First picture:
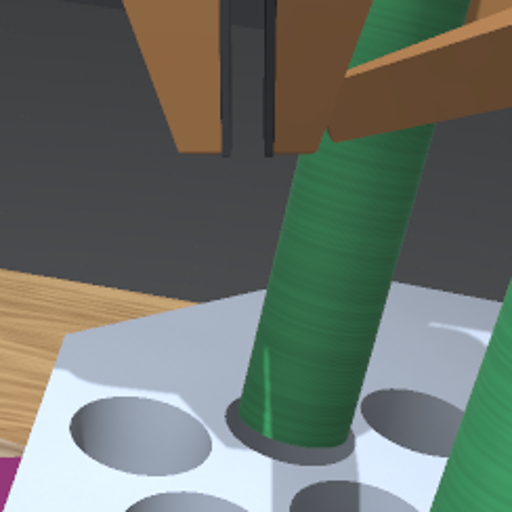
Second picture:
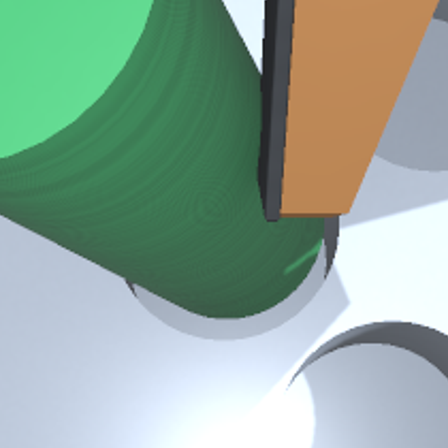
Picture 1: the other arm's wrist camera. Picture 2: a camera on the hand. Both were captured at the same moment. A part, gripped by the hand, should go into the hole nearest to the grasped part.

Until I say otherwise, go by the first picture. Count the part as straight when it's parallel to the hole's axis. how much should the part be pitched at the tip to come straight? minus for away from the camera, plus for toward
-7°
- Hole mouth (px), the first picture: [290, 427]
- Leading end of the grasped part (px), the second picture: [228, 222]
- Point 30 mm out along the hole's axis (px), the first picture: [328, 283]
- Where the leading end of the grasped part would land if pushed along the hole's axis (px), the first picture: [291, 428]
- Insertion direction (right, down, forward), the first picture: [-0.20, 0.87, 0.45]
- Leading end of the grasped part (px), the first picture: [293, 421]
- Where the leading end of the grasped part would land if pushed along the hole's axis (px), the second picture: [228, 224]
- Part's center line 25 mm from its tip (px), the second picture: [192, 187]
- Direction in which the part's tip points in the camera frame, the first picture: [-0.22, 0.92, 0.33]
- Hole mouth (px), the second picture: [225, 226]
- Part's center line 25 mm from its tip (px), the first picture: [325, 296]
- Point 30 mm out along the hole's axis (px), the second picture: [221, 177]
